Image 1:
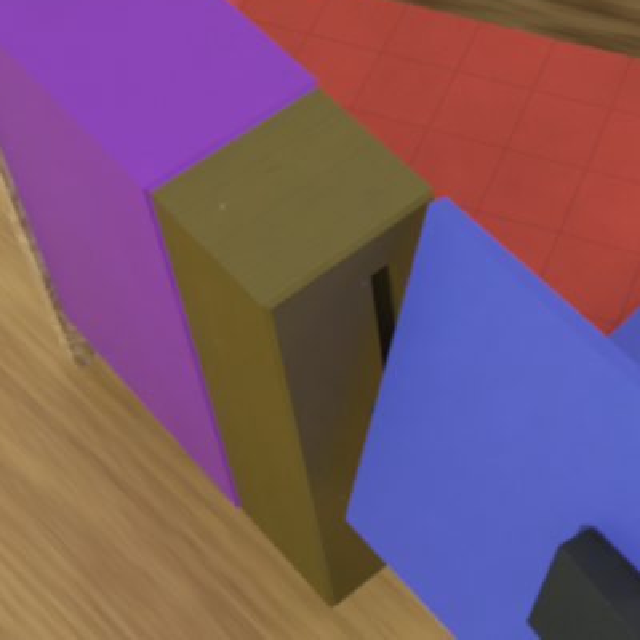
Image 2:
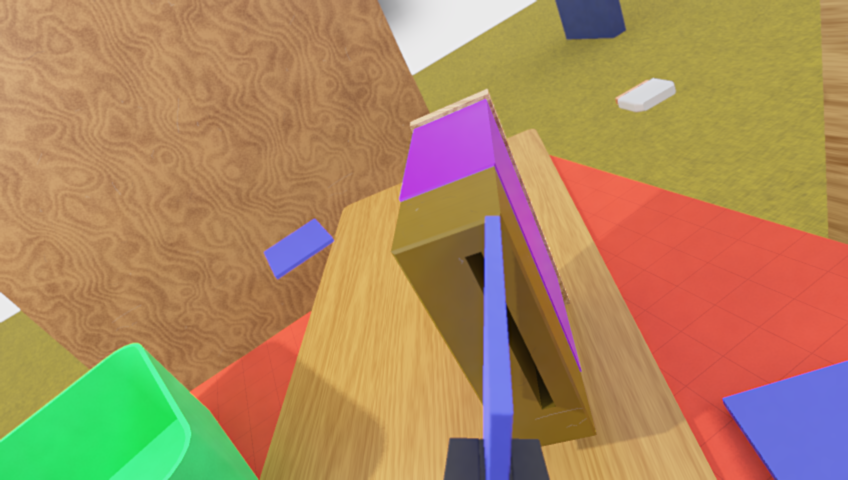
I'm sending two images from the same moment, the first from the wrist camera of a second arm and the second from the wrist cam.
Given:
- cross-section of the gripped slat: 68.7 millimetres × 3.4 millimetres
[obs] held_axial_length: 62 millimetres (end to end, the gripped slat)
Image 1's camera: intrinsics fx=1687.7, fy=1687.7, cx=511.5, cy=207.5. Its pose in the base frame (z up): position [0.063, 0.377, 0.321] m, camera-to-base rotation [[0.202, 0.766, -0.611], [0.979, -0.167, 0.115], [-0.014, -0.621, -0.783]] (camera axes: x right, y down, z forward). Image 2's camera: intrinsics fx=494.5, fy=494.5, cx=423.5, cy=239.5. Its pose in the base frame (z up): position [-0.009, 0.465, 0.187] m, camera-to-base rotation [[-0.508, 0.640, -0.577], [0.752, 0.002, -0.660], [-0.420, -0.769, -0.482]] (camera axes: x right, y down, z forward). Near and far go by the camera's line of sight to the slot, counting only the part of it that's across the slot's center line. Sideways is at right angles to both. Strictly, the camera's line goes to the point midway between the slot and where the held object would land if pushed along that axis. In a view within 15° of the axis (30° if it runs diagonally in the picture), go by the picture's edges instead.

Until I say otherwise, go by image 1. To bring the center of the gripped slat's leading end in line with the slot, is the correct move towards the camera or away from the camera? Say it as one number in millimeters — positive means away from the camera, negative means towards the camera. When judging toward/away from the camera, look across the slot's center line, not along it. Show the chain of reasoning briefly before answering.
Image 1: leading end at (391, 367), slot at (398, 389)
Image 2: leading end at (490, 319), slot at (515, 339)
Let g be the gap along the axis, d the offset away from image 1's camera, and s the offset downward in image 1
s ≈ -1.8 mm
In image 1 it looks -3.2 mm out along the axis: 0.89 g + 0.45 d = -3.2
In image 2 it looks -6.4 mm across the axis (right is positive): 0.55 d - 0.83 s = -6.4
Solving: g = 3.7 mm, d = -14.4 mm
Answer: 14.4
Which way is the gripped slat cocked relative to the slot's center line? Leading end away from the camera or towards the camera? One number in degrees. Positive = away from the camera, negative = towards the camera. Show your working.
Leading end at (391, 367)
30 mm back along its center line: (512, 487)
If it were straight, that would be at (515, 489)
The difference has a component of 3.5 px towards the camera
At about 2.42 px/mm, that's 3.5 / 2.42 = 1.4 mm
Its rear end leans asin(1.4 / 30) = 3° that way, so its leading end points away from the camera
Answer: 3
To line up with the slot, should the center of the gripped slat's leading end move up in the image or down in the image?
Down
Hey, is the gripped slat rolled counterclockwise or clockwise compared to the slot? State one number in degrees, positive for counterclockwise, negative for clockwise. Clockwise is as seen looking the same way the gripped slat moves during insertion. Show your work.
Across its leading end, its midline runs from (383, 371) to (399, 364)
Matched to the slot, that would run from (383, 373) to (400, 362)
So it's rolled about 22° clockwise
Answer: -22
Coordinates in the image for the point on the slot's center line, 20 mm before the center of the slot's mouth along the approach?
(475, 466)
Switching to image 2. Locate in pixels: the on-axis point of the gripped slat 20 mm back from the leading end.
(491, 370)
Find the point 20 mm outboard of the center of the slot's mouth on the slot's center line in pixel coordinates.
(521, 392)
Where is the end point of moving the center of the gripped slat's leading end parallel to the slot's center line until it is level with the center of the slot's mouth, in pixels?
(489, 310)
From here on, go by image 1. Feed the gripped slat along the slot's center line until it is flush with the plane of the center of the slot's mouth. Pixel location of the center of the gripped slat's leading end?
(377, 354)
